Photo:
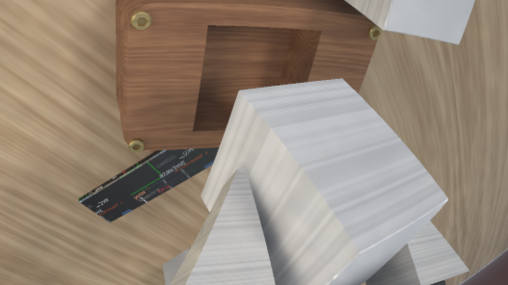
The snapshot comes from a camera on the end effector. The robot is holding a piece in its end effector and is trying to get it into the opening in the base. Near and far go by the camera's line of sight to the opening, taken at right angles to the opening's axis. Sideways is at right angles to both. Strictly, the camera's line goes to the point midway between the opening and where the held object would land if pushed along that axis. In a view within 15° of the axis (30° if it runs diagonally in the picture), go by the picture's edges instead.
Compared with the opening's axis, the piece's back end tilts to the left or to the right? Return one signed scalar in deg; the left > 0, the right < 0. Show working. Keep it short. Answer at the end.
Leading end at (272, 137)
50 mm back along its center line: (355, 256)
If it were straight, that would be at (331, 261)
The difference has a component of 24.5 px to the right
At about 3.45 px/mm, that's 24.5 / 3.45 = 7.1 mm
Its back end leans asin(7.1 / 50) = 8° that way, so its leading end points to the left
Answer: -8
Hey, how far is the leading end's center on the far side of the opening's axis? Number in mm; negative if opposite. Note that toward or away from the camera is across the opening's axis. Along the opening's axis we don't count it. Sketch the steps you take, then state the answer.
Leading end at (272, 137), opening at (257, 82)
Gap along the axis ≈ 27.0 mm
Pushed straight in, it lands at (246, 92)
Its miss has a component of 2.9 px further from the camera
Scale that way ≈ 1.92 px/mm
Offset = 2.9 / 1.92 = 1.5 mm
Answer: 1.5
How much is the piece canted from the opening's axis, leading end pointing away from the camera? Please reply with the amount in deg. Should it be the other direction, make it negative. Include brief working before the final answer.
If it were straight, the piece would be seen about 49° from end-on
It's seen about 61° from end-on
Its back end leans 61 - 49 = 12° further from the camera, so its leading end points nearer to the camera
Answer: -12
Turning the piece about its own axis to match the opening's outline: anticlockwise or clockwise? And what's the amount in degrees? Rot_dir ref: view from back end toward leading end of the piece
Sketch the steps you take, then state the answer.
Across its leading end, its midline runs from (251, 181) to (296, 82)
Matched to the opening, that would run from (254, 181) to (293, 82)
So it's rolled about 4° clockwise
Answer: anticlockwise, 4°
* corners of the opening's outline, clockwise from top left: (207, 25), (321, 30), (291, 127), (192, 131)
